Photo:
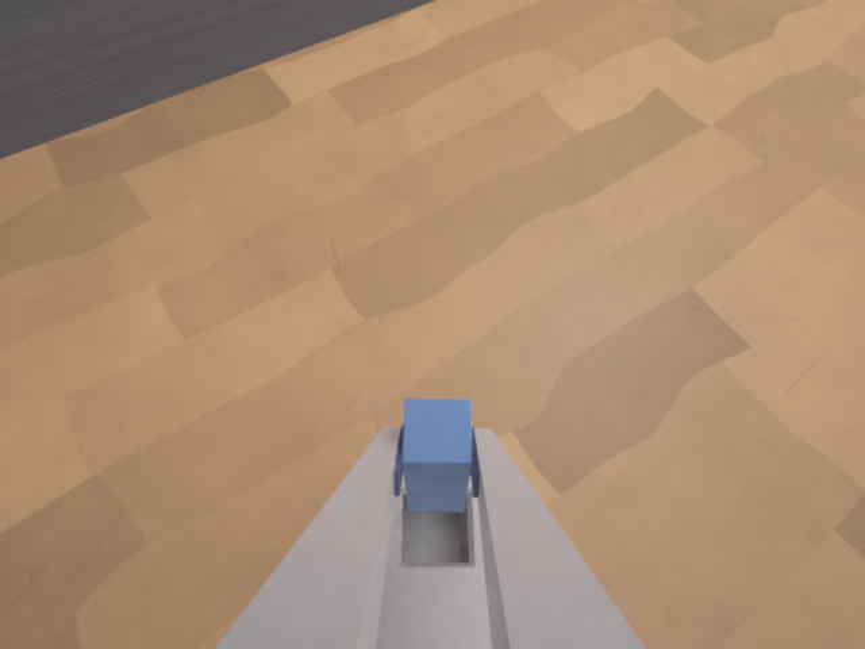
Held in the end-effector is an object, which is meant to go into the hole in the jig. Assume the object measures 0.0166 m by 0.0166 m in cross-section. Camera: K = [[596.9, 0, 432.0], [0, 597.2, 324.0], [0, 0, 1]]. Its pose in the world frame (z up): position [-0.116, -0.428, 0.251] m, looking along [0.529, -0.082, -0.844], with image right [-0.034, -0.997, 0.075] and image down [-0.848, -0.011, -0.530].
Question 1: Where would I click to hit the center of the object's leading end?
(436,484)
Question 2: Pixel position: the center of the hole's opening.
(435,526)
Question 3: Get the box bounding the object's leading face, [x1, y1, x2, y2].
[408, 458, 463, 512]
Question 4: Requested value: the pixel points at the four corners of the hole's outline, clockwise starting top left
(402,492), (467,493), (469,561), (401,561)
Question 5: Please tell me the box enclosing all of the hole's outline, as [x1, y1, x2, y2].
[401, 492, 469, 561]
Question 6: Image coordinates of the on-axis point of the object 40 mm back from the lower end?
(437,440)
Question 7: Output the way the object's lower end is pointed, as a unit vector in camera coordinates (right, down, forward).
[0.00, 0.51, 0.86]
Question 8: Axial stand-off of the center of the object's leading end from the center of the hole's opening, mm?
Unclear from nearly end-on: roughly 29 to 52 mm. A look from the side would settle it.
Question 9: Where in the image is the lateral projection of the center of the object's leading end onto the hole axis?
(443,500)
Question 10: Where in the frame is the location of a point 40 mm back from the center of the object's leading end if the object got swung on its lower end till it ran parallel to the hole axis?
(449,437)
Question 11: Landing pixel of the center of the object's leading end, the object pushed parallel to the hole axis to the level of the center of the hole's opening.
(429,511)
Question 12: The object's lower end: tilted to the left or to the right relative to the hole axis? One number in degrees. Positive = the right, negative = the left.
4
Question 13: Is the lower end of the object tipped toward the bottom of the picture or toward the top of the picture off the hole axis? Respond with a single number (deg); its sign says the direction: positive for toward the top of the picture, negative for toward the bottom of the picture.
1
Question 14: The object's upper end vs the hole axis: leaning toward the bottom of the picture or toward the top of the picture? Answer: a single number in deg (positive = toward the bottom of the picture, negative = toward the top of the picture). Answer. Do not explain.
1
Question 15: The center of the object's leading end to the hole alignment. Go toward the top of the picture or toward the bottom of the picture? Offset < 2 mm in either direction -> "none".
down
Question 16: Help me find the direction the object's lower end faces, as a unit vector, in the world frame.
[0.02, -0.08, -1.00]
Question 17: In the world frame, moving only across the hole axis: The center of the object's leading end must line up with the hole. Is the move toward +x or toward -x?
-x
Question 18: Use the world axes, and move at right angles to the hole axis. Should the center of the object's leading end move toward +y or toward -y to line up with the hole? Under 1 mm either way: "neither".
-y
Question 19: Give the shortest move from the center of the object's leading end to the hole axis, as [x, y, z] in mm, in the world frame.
[-5.0, -2.1, 0.0]
